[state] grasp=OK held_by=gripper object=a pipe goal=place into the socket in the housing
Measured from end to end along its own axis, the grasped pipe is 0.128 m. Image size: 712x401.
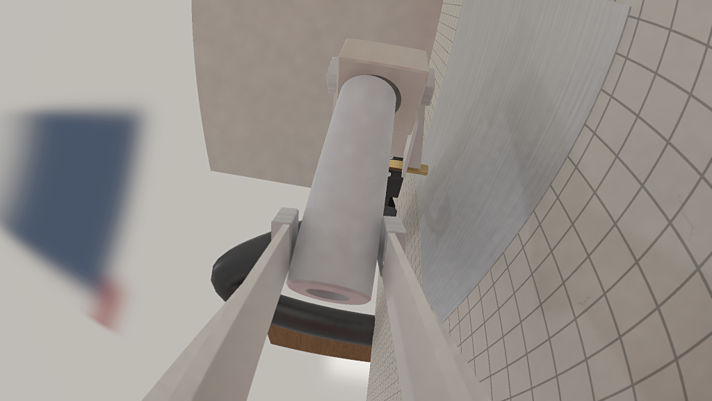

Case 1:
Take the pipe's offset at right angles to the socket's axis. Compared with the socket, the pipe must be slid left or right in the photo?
Right
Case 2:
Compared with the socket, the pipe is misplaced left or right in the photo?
Left
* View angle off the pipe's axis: 39°
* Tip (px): (367, 97)
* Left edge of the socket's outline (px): (345, 93)
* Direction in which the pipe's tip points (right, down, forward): [0.17, -0.85, 0.50]
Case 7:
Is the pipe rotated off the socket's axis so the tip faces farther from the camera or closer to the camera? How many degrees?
Closer, 3°
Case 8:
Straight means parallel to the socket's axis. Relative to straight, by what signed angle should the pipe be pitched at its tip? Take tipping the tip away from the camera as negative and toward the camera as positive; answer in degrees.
-3°
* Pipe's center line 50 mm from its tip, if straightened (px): (356, 151)
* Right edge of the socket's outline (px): (400, 104)
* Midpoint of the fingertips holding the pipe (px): (338, 234)
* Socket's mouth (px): (373, 98)
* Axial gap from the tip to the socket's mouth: 1.3 mm
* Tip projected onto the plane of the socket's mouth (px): (368, 96)
